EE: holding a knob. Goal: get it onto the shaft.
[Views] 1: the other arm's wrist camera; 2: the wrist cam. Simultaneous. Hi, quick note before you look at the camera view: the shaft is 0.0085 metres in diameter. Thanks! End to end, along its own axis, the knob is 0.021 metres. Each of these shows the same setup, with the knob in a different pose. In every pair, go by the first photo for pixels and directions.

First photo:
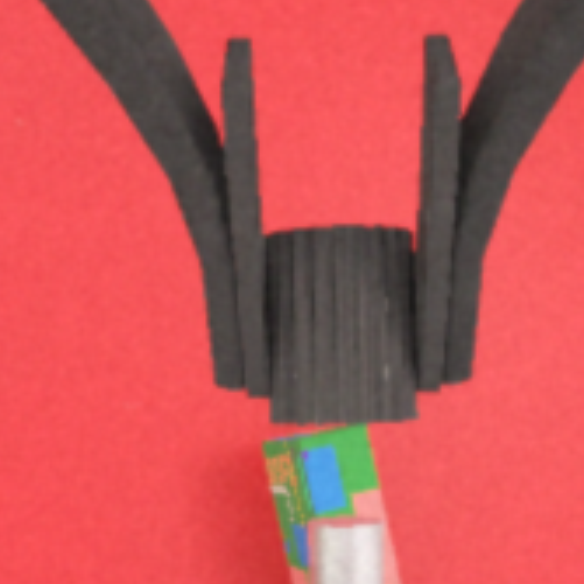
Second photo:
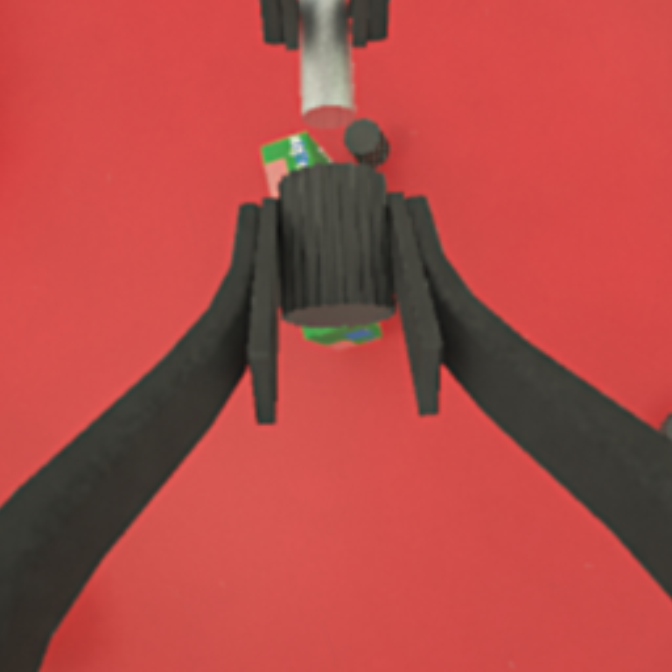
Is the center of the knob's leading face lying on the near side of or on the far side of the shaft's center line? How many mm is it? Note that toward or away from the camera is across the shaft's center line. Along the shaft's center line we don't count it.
0 mm

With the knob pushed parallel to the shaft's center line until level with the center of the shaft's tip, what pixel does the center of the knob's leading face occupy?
[346, 521]

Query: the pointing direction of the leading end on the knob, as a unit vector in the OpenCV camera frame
[0.03, 0.99, 0.10]

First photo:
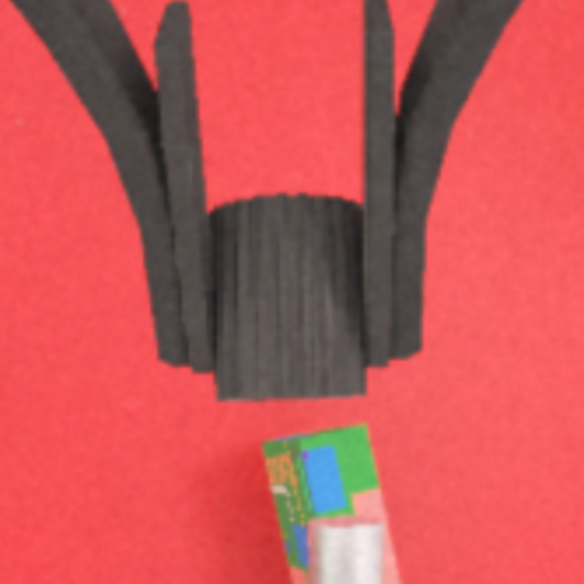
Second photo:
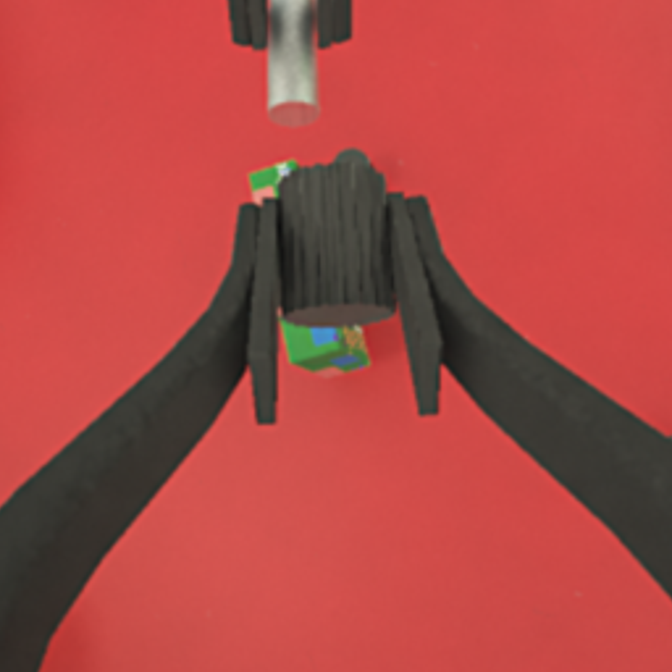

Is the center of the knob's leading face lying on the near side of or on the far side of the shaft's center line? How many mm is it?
Near side, 3 mm

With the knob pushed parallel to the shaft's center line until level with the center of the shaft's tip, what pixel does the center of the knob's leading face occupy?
[294, 526]

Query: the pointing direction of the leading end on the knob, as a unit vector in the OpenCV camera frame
[0.03, 1.00, 0.04]

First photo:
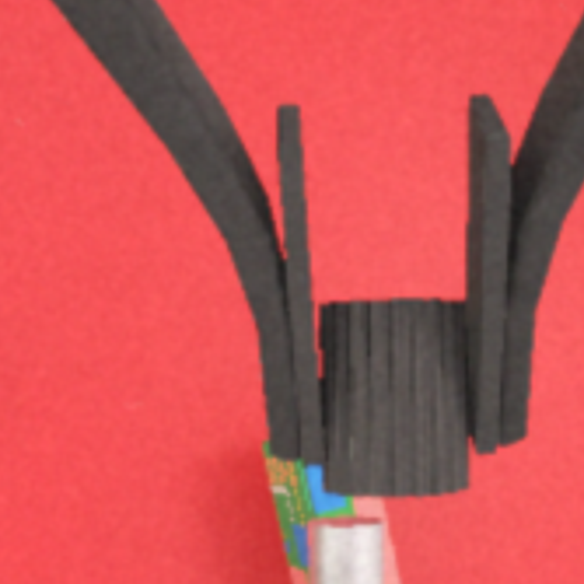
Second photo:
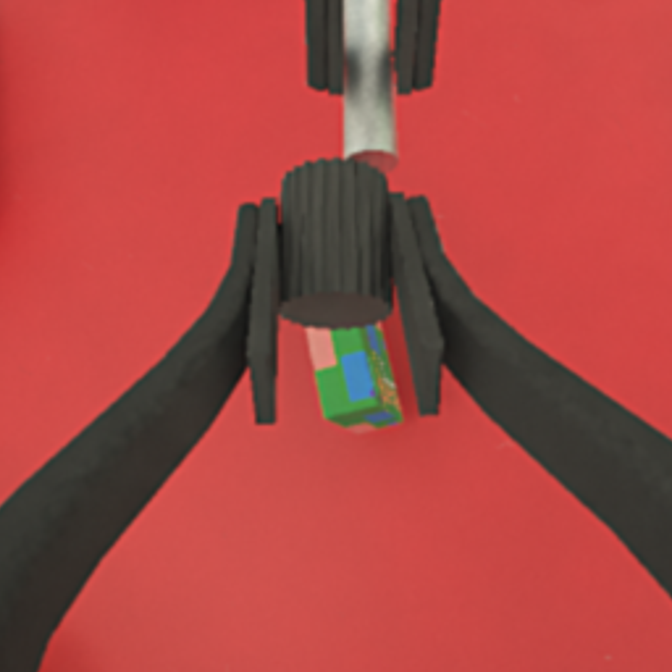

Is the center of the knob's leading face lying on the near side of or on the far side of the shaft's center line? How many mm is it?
Far side, 1 mm

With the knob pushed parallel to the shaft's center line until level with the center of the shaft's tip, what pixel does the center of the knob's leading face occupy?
[396, 520]

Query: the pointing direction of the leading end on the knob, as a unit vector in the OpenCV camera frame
[0.02, 0.99, 0.10]

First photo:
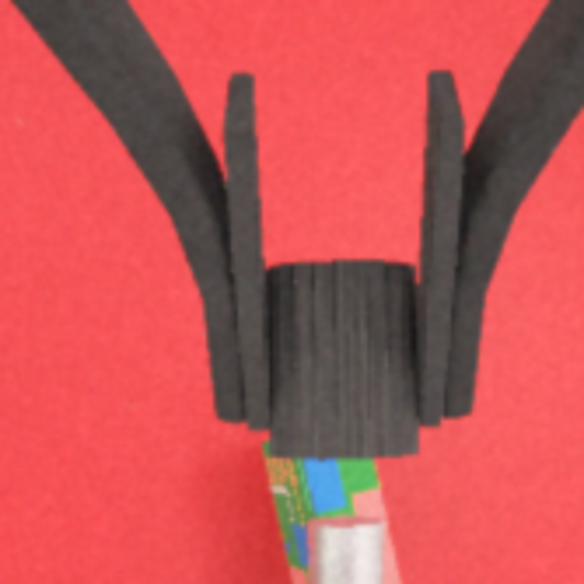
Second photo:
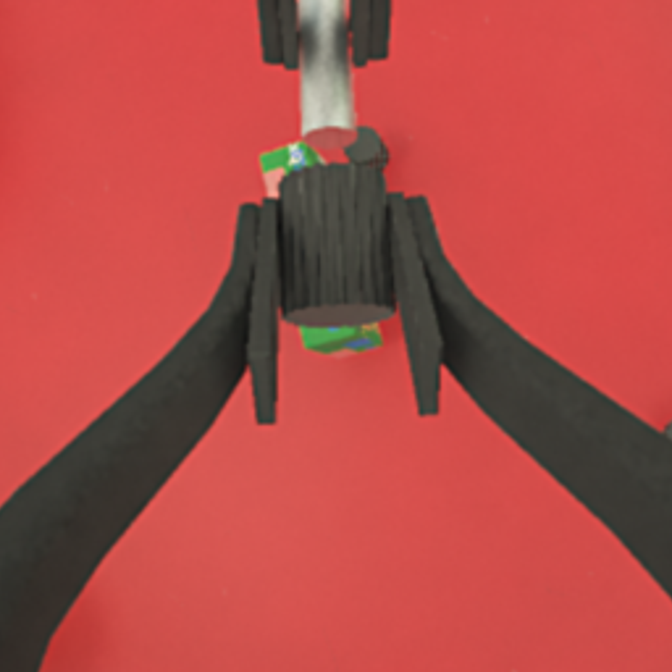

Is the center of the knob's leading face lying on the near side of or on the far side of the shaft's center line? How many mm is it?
0 mm

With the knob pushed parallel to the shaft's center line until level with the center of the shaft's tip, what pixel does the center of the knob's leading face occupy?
[346, 521]

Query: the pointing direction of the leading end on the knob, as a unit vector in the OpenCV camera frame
[0.02, 0.99, 0.10]

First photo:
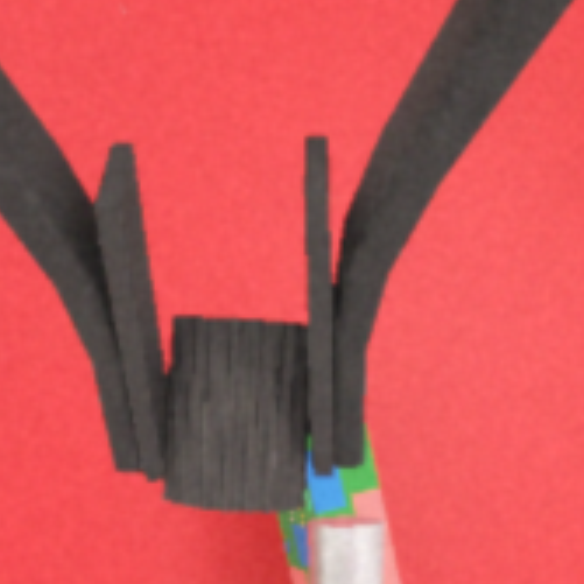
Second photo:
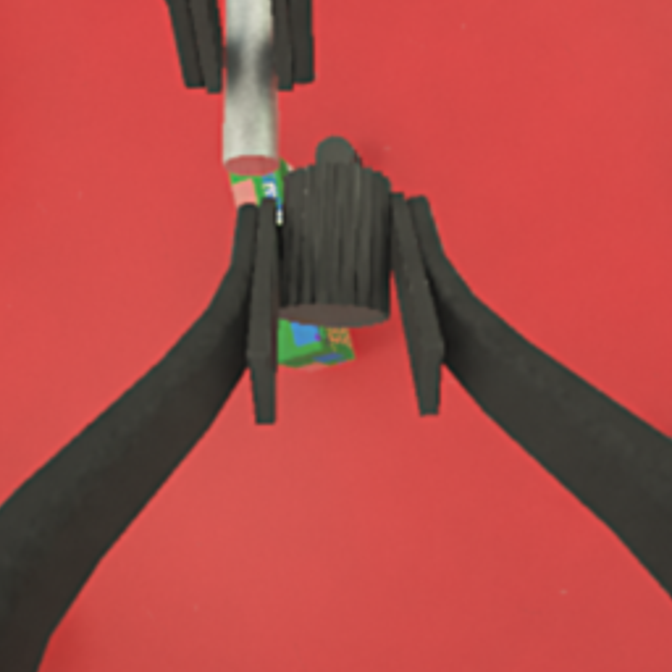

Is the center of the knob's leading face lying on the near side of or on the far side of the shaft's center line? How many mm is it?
Far side, 4 mm

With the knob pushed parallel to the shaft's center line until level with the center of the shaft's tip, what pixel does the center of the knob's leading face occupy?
[234, 520]

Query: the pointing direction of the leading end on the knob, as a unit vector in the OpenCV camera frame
[-0.07, 0.99, 0.10]
